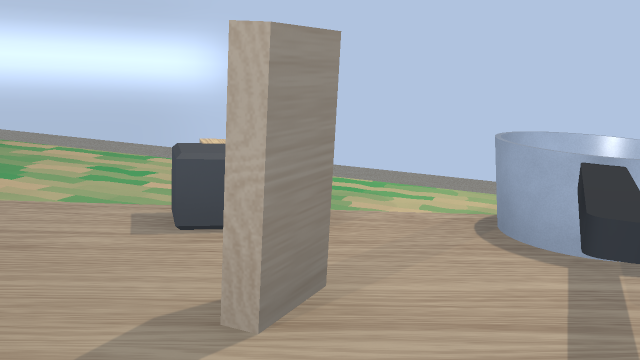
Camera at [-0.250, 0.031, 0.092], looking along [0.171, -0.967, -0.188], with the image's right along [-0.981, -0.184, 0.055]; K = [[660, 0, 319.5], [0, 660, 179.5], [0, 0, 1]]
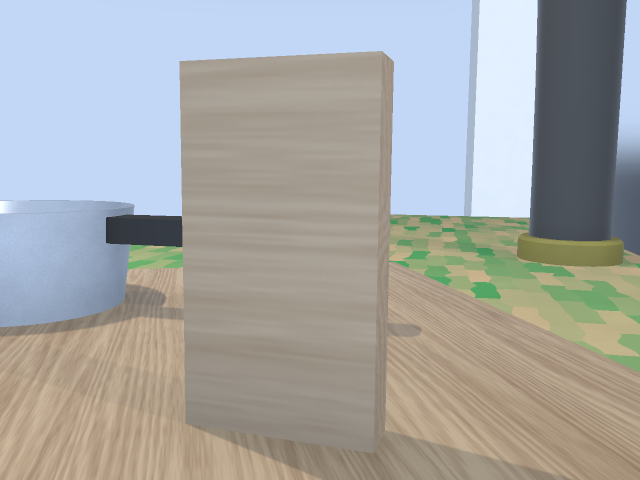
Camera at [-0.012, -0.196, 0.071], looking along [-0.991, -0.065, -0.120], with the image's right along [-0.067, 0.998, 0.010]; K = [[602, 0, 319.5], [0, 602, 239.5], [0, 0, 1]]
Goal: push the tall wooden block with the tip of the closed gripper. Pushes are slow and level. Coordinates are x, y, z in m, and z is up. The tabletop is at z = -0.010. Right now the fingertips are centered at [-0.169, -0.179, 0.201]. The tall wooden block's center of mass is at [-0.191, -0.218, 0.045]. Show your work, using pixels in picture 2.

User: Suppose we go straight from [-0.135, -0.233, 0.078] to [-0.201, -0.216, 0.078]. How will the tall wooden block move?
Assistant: Center of mass: [285, 250]
Path: [182, 127] to [296, 141]
The push is 0.088 m up, and the edge of the base is 0.008 m past the center of mass.
Tipping takes table friction over about 0.1, and most tables have more.
Answer: It starts to tip over.
